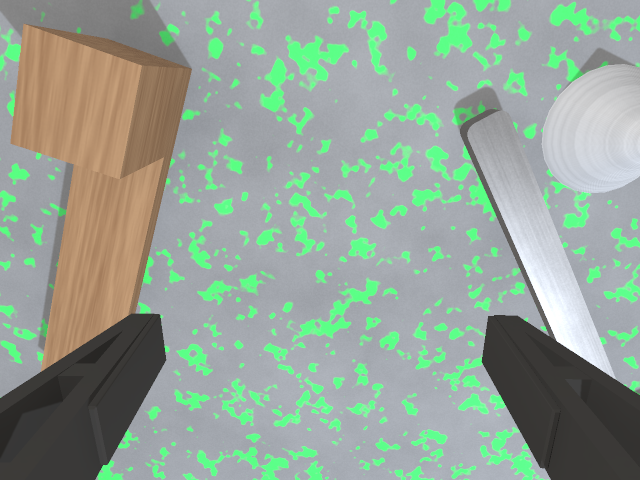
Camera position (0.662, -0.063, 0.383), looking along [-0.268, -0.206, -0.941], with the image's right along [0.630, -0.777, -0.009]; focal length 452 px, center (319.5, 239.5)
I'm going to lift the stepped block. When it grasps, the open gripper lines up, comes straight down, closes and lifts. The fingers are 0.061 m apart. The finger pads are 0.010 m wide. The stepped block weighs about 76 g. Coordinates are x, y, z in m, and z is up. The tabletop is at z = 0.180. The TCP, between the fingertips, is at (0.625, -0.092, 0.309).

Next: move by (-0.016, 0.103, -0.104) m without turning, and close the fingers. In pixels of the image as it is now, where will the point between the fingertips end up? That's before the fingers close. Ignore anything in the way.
(80, 61)

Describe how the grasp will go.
A finger hits the stepped block on the way in.

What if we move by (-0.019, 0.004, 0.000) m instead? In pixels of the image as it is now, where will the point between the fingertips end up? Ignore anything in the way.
(247, 392)

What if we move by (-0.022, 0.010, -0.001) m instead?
(214, 380)

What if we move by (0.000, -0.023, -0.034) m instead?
(388, 316)

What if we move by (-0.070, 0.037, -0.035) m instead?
(69, 363)

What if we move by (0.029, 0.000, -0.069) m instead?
(382, 157)

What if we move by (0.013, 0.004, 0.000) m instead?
(350, 279)

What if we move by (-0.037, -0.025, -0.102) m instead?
(315, 299)

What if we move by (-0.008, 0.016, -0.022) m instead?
(250, 273)
